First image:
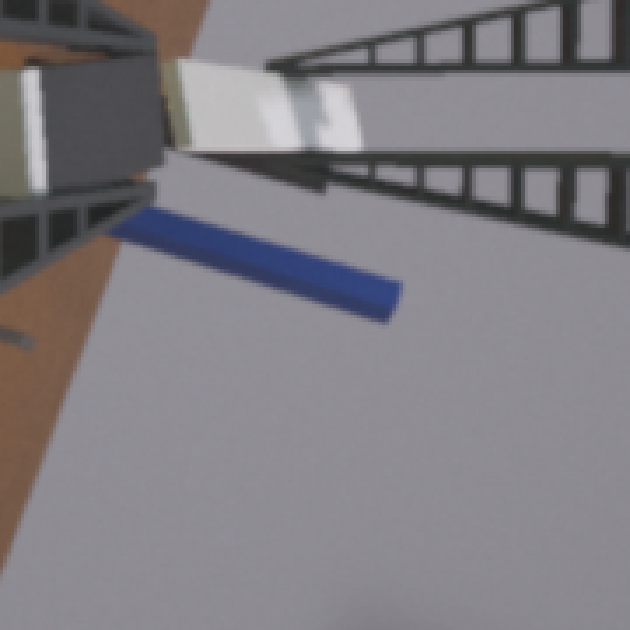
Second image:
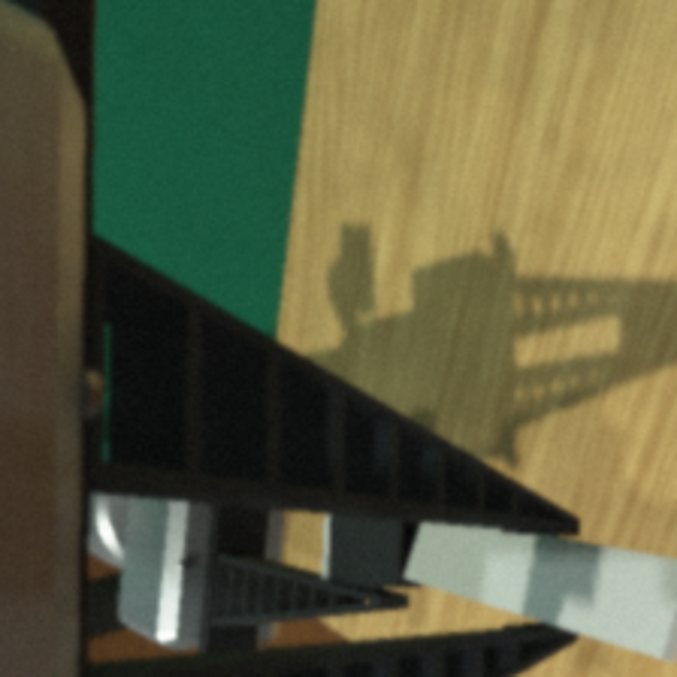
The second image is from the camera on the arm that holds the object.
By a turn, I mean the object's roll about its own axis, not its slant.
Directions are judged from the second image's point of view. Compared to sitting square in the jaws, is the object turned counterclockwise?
No
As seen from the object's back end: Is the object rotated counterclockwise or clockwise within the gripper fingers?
Clockwise
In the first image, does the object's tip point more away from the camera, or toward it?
Toward
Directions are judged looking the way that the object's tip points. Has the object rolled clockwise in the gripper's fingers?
Yes
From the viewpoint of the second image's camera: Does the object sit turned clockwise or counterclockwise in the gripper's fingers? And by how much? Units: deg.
Clockwise, 15°
